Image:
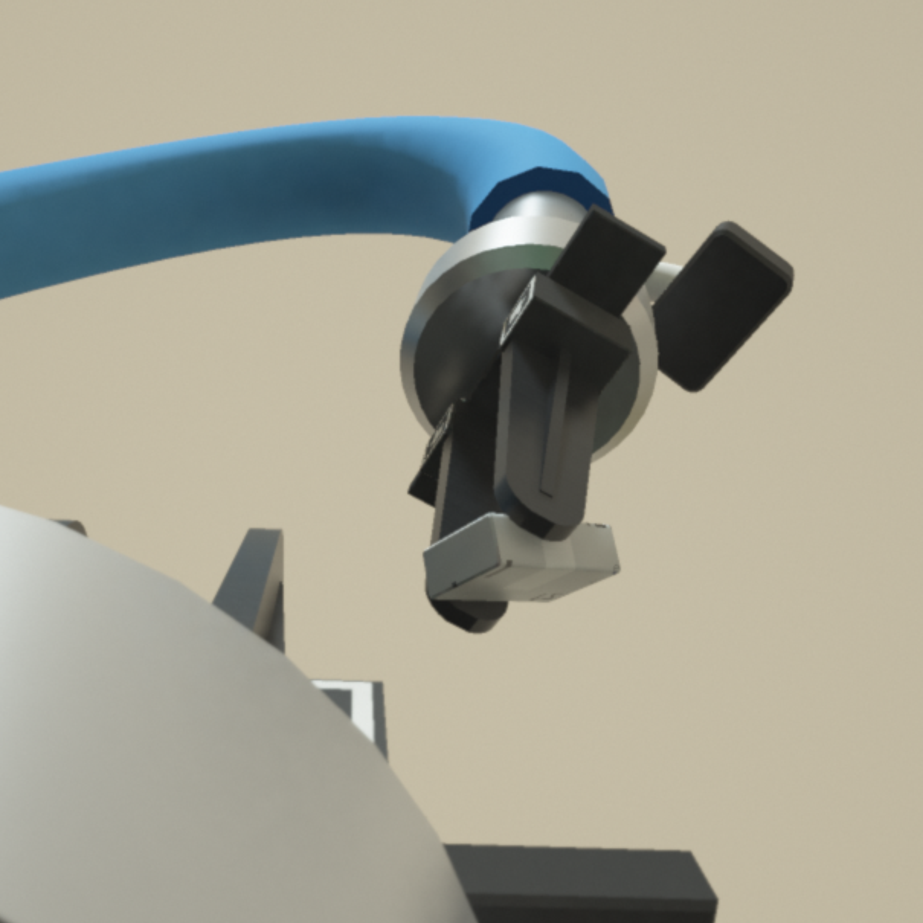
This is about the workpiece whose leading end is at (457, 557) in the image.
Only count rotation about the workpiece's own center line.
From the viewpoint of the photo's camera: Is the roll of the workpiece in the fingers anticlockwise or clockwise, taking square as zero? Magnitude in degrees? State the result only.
clockwise, 23°
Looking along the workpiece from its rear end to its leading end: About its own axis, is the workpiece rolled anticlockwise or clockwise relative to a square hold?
anticlockwise
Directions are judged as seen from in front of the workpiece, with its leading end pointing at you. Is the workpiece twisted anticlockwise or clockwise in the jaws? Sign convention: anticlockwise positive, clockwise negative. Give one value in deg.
-23
